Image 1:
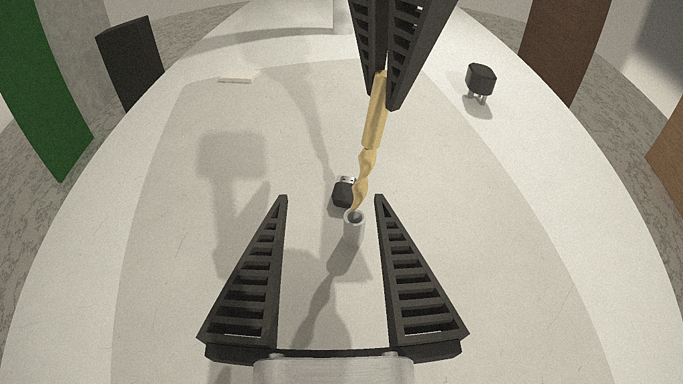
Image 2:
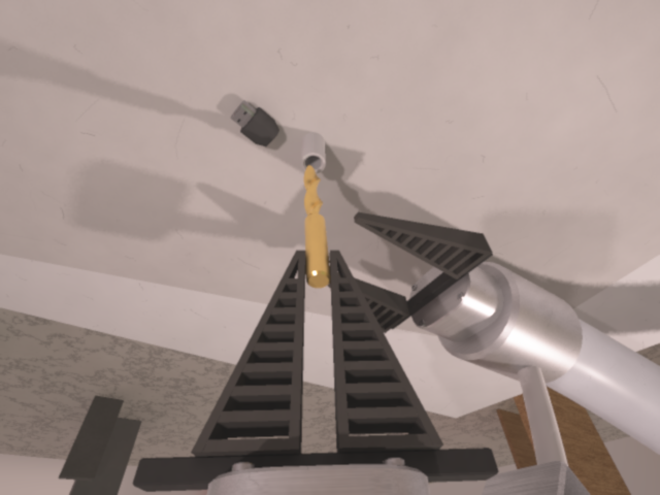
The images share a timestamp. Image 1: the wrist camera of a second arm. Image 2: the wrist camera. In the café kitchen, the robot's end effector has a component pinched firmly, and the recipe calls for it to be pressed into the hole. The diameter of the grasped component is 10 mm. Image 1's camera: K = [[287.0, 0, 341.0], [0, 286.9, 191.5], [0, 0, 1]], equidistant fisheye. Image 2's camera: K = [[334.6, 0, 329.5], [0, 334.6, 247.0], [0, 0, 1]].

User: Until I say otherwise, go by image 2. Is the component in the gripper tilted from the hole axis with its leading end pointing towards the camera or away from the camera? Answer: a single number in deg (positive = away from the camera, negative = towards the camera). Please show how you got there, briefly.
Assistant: Leading end at [311, 172]
50 mm back along its center line: [314, 220]
If it were straight, that would be at [311, 228]
The difference has a component of 8.0 px towards the camera
At about 1.5 px/mm, that's 8.0 / 1.5 = 5.3 mm
Its tail end leans asin(5.3 / 50) = 6° that way, so its leading end points away from the camera
So: +6
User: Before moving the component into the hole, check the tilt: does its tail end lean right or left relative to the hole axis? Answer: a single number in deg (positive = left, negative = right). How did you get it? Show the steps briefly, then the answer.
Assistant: Leading end at [311, 172]
50 mm back along its center line: [314, 220]
If it were straight, that would be at [311, 228]
The difference has a component of 3.6 px right
At about 2.02 px/mm, that's 3.6 / 2.02 = 1.8 mm
Its tail end leans asin(1.8 / 50) = 2° that way, so its leading end points left
So: -2
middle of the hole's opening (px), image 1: [354, 216]
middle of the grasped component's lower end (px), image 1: [355, 205]
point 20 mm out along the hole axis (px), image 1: [356, 197]
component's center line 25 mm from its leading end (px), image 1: [362, 179]
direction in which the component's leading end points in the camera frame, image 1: [-0.12, 0.66, 0.74]
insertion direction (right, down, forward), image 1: [-0.01, 0.65, 0.76]
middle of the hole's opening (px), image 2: [313, 163]
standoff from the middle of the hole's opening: 10.4 mm
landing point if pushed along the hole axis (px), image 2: [311, 163]
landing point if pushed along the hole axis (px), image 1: [354, 215]
